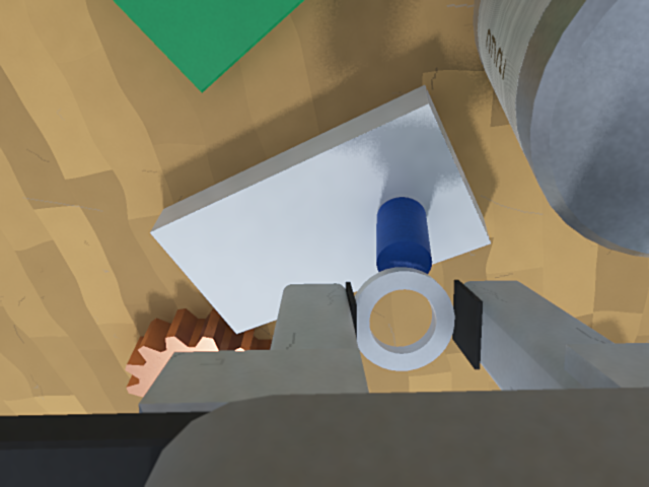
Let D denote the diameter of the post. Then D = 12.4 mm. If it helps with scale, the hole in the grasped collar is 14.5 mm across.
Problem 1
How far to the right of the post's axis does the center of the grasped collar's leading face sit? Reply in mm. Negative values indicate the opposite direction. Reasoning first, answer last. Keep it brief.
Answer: Leading end at (399, 315), post at (404, 263)
Gap along the axis ≈ 6.9 mm
Pushed straight on, it lands at (398, 295)
Its miss has a component of 7.1 px left
Scale that way ≈ 4.42 px/mm
Offset = 7.1 / 4.42 = 1.6 mm
So: -1.6
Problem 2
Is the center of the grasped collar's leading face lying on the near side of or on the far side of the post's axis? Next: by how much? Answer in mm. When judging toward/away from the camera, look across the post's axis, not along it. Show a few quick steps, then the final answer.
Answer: Leading end at (399, 315), post at (404, 263)
Gap along the axis ≈ 6.9 mm
Pushed straight on, it lands at (398, 295)
Its miss has a component of 31.5 px to the far side
Scale that way ≈ 3.37 px/mm
Offset = 31.5 / 3.37 = 9.3 mm
So: 9.3 mm to the far side
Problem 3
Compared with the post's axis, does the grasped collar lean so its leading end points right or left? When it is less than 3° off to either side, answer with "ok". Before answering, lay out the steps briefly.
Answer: Leading end at (399, 315)
10 mm back along its center line: (407, 330)
If it were straight, that would be at (401, 349)
The difference has a component of 7.0 px right
At about 4.87 px/mm, that's 7.0 / 4.87 = 1.4 mm
Its tail end leans asin(1.4 / 10) = 8° that way, so its leading end points left
So: left
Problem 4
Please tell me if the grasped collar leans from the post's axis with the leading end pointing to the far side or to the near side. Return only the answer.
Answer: far side
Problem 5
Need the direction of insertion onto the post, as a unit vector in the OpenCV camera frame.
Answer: [0.08, -0.60, 0.80]
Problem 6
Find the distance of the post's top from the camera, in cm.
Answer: 12.4 cm
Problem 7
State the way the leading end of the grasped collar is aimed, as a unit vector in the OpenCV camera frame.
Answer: [-0.02, -0.19, 0.98]
